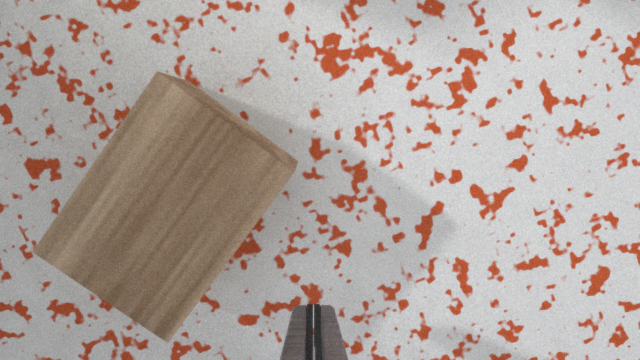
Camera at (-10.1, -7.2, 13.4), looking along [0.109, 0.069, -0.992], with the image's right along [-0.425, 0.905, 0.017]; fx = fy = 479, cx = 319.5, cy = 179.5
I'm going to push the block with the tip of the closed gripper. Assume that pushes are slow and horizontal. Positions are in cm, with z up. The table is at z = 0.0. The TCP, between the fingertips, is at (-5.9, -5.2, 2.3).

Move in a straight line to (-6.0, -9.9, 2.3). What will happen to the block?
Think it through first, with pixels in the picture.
The push goes from (313, 310) to (135, 227).
In the picture, it goes mostly left.
The center of mass is at (179, 201). Projected to the push's height, it's at (169, 208).
The push's line passes below the center of mass.
Pushing left, below the center of mass, turns it clockwise.
Answer: It slides, and turns clockwise by about 40° (seen from above).
